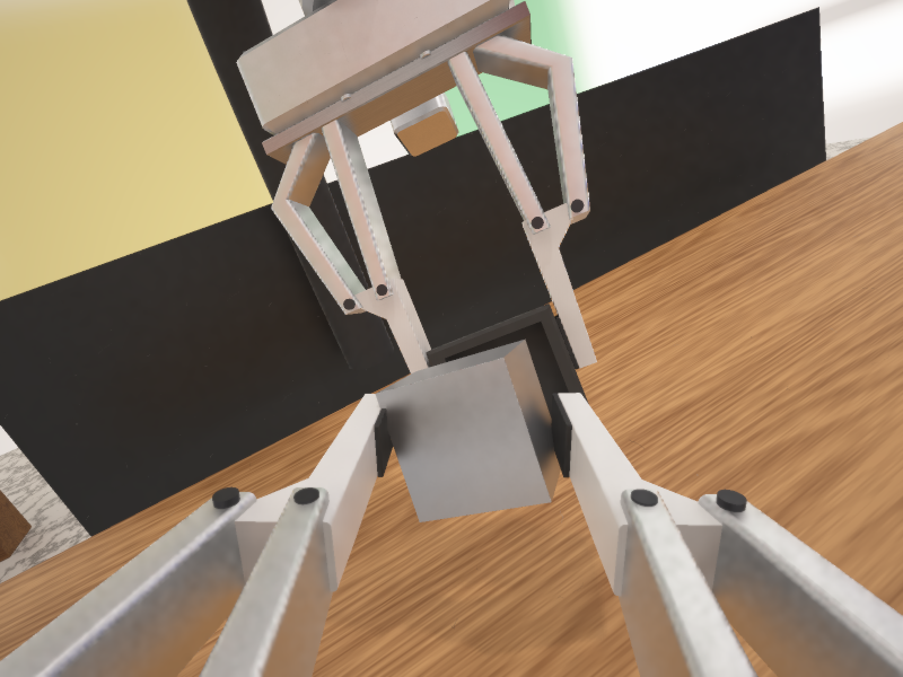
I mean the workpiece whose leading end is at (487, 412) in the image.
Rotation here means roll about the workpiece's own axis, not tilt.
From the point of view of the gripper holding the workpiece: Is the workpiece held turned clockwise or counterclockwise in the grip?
counterclockwise

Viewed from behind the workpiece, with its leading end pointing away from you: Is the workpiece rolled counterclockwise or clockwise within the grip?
counterclockwise

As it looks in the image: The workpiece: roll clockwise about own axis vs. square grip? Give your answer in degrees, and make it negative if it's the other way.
-19
